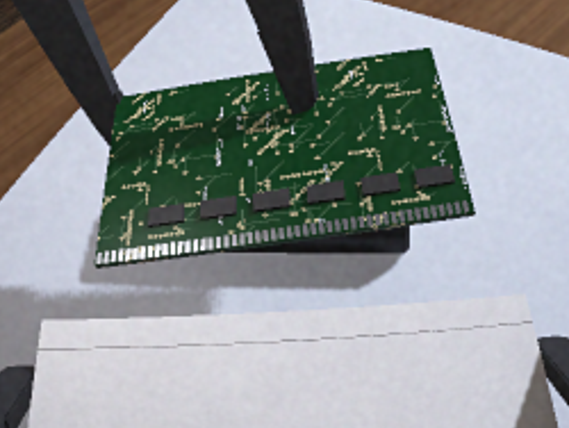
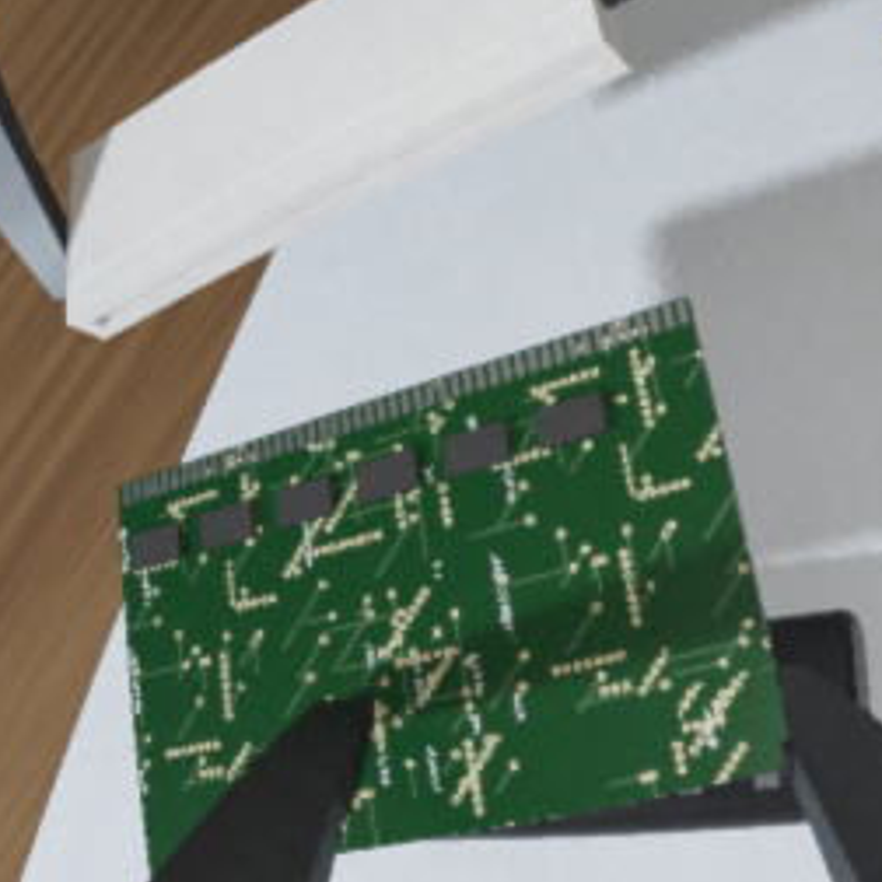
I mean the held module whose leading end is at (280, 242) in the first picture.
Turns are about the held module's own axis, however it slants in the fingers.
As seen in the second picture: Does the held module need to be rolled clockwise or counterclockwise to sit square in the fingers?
clockwise
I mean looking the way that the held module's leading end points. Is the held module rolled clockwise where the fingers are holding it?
no
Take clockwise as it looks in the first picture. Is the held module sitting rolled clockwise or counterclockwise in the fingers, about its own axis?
clockwise
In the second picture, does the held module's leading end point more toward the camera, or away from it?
away
